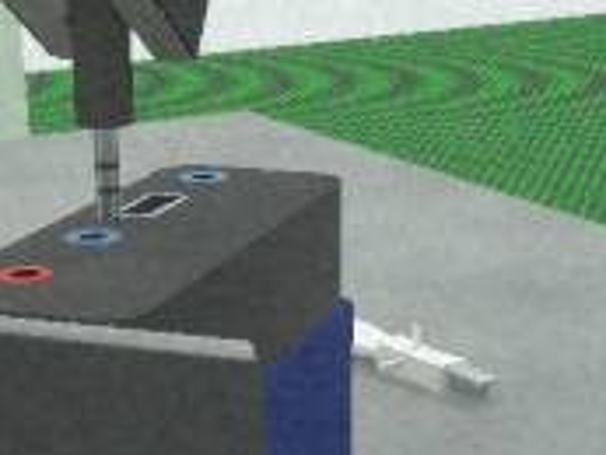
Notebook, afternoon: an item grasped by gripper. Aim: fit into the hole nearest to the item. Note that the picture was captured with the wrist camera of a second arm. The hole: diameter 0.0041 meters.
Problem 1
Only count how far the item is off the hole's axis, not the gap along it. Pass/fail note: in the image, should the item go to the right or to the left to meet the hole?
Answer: To the left

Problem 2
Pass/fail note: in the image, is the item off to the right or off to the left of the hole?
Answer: Off to the right
